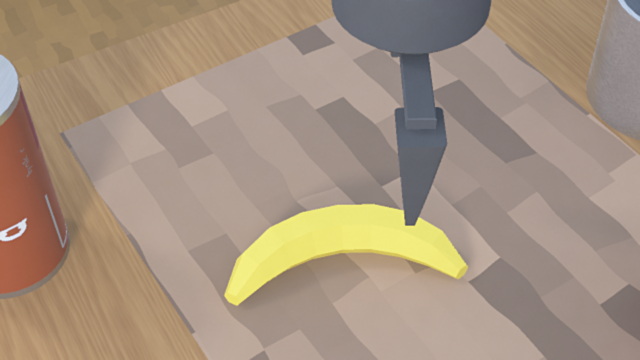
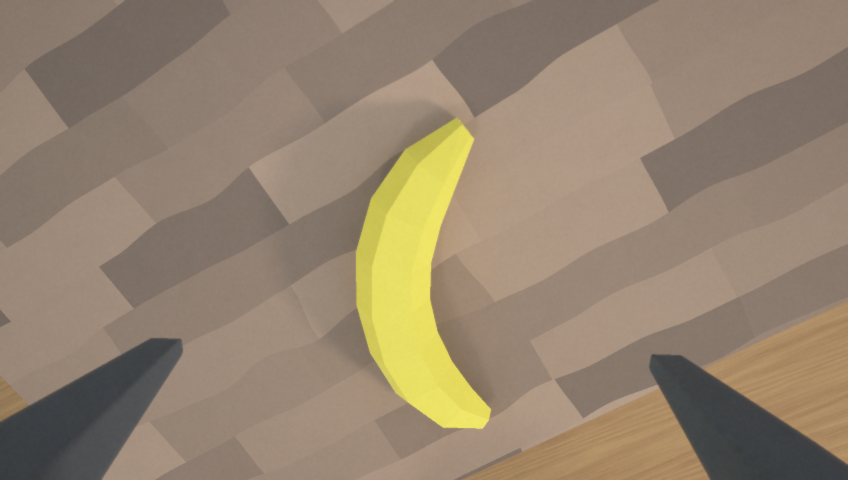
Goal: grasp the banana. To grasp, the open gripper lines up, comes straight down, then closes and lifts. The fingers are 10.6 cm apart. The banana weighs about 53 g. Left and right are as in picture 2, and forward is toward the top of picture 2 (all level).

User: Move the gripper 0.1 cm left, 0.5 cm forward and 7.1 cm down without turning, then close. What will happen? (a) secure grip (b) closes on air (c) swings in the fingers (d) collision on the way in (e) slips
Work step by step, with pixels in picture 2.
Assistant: Open fingertips: (261, 226) and (573, 237)
Their height above the table: 2.8 cm
Way in: clear.
Between the pads: nothing. They close 0.4 cm short of it.
Answer: b

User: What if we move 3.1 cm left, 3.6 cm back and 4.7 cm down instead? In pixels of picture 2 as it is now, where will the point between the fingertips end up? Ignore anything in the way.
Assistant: (325, 374)

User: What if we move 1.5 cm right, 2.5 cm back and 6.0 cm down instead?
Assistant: (464, 326)

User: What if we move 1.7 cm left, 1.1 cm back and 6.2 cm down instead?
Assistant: (368, 285)

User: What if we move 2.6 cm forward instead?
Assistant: (416, 244)
